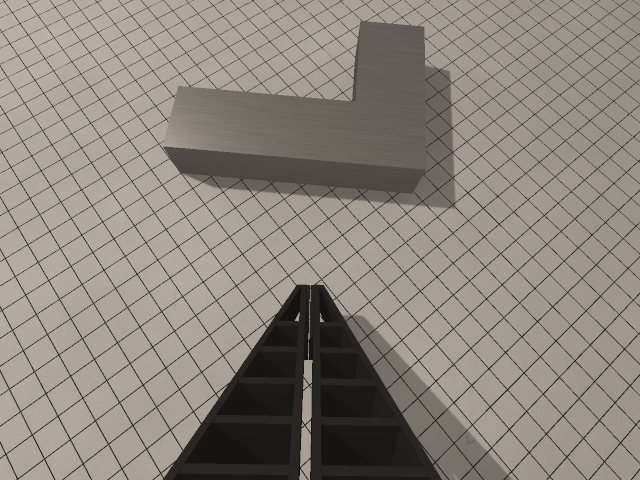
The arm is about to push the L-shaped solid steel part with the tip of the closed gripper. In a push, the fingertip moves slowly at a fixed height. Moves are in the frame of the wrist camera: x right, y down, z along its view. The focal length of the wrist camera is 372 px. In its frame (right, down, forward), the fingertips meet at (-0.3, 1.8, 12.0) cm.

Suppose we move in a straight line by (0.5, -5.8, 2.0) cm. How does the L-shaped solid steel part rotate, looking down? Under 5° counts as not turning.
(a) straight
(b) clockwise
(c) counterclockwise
a
